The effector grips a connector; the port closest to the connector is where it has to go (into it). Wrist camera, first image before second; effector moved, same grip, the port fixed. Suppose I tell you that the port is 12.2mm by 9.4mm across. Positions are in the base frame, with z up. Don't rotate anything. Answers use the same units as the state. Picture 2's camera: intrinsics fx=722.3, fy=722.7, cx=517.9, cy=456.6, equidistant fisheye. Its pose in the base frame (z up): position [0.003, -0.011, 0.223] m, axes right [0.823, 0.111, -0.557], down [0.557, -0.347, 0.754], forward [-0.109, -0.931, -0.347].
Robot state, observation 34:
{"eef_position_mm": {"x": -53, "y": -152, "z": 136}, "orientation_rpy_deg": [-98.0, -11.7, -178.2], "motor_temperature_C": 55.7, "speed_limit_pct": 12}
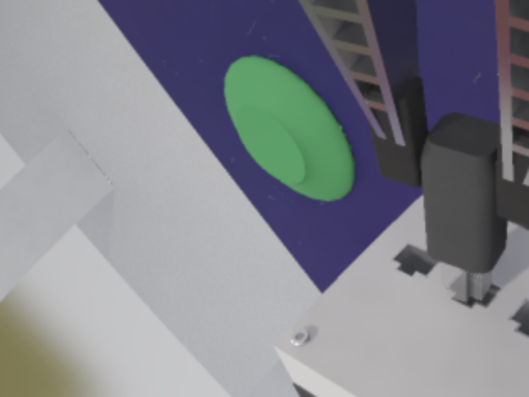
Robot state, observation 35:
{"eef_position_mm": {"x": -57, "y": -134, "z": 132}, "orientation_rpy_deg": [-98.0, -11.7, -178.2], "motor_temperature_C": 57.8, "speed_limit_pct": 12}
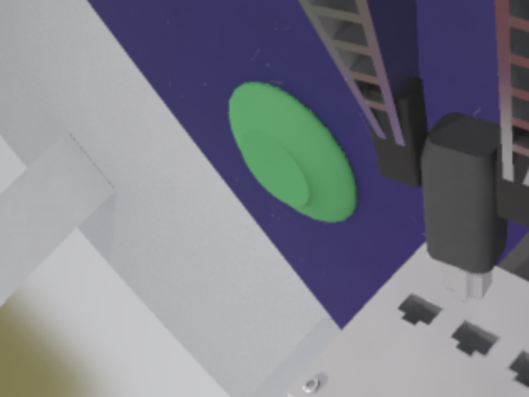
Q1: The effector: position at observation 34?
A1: {"x": -53, "y": -152, "z": 136}

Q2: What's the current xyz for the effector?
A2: {"x": -57, "y": -134, "z": 132}

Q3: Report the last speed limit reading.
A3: 12%
